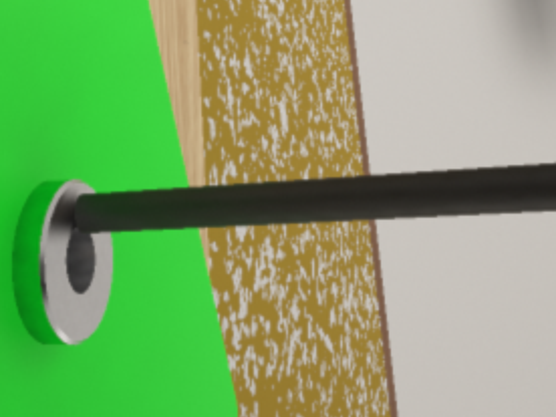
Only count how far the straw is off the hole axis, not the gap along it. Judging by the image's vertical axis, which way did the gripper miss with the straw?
Up

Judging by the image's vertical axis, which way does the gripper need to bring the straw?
Down
